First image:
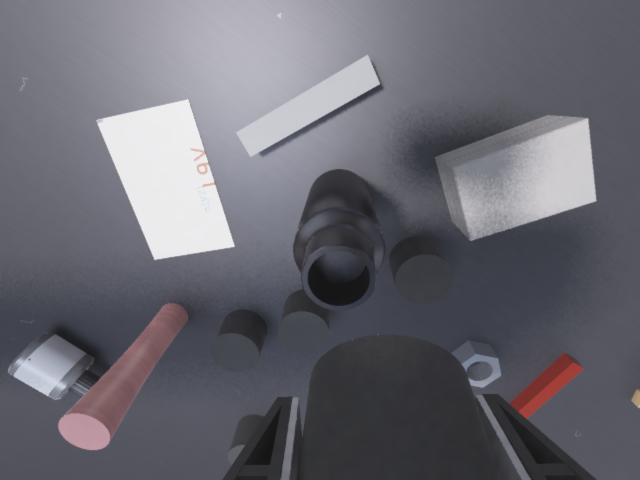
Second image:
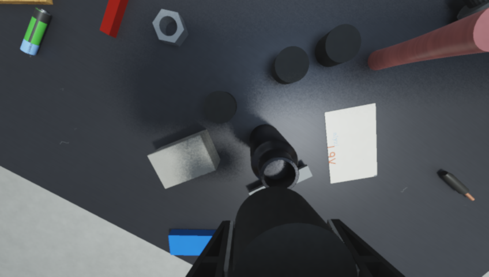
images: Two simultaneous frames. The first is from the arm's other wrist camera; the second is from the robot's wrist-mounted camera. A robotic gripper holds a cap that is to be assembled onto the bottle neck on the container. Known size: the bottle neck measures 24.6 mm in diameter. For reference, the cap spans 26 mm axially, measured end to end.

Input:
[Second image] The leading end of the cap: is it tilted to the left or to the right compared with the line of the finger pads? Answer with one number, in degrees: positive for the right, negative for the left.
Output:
-4.2
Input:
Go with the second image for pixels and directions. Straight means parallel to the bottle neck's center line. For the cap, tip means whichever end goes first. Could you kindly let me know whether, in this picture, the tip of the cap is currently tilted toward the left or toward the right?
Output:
The tip is tilted toward the left.
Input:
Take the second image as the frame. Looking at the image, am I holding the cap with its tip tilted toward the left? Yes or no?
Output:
Yes
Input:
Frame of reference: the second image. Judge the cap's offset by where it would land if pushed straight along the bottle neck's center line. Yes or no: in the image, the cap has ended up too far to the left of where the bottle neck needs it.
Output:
Yes
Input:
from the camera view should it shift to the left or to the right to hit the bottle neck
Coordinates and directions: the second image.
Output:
to the right
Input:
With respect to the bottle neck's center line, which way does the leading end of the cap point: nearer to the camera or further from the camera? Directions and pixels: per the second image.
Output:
Further
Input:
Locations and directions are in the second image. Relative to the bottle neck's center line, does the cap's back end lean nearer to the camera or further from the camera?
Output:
Nearer
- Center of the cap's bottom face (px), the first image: [386, 387]
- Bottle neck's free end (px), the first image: [338, 279]
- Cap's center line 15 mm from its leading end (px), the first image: [393, 470]
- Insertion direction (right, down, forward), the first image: [0.06, -0.39, 0.92]
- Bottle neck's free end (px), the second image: [279, 175]
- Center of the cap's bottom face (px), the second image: [274, 225]
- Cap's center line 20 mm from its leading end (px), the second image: [289, 265]
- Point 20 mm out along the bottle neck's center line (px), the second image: [286, 192]
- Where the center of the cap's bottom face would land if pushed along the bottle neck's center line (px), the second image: [264, 175]
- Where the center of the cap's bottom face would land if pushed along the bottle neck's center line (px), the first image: [369, 279]
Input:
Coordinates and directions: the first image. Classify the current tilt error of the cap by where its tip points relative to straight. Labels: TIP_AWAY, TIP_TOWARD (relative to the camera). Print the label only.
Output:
TIP_TOWARD
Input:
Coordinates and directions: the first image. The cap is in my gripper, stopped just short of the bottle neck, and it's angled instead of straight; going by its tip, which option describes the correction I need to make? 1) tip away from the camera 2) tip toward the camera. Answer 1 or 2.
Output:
1
